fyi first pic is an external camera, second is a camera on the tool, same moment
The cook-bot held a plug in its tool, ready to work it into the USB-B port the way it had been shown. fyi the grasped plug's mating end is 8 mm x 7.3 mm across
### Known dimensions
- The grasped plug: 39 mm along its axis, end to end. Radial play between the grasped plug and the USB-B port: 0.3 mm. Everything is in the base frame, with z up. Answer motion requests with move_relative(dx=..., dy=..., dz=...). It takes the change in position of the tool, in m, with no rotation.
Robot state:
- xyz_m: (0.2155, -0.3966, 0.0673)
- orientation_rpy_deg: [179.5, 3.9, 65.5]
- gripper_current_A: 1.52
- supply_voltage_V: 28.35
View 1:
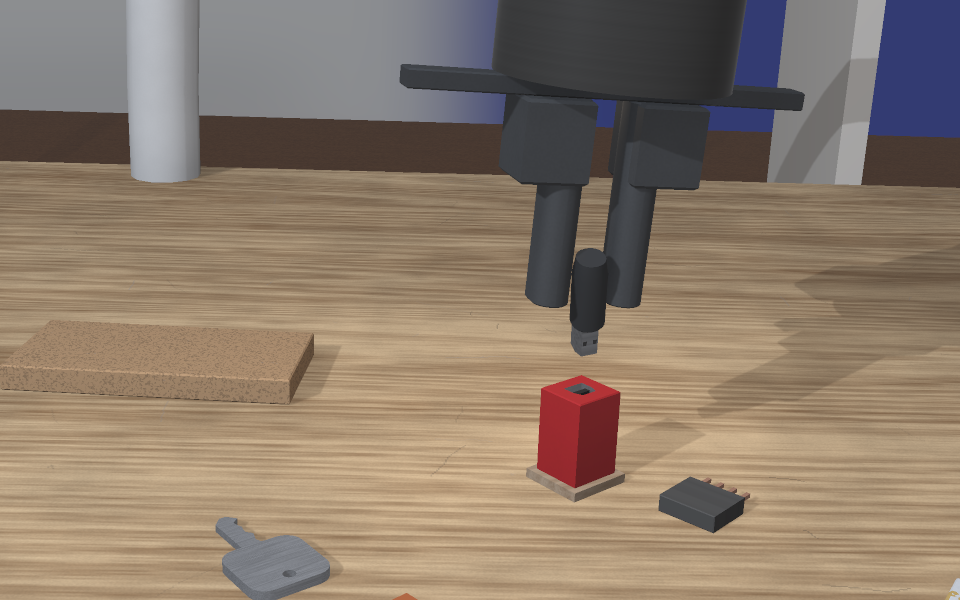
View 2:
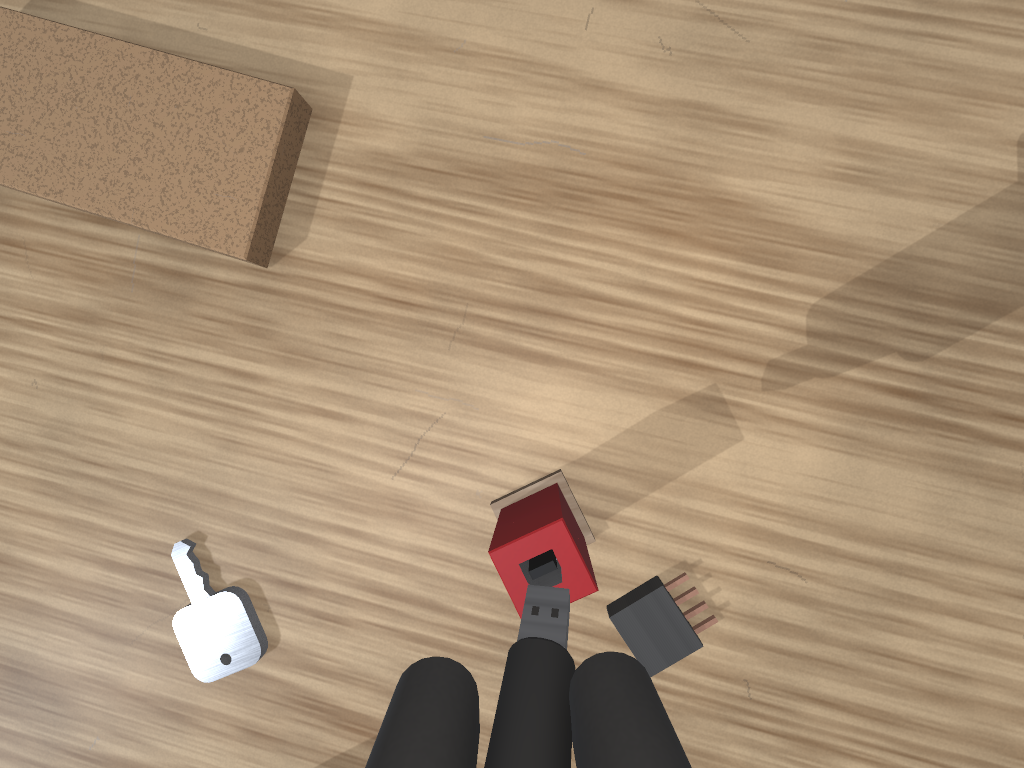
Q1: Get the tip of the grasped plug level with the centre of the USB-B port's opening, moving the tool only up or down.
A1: move_relative(dx=0.0000, dy=0.0000, dz=-0.0141)
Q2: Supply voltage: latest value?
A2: 28.35 V
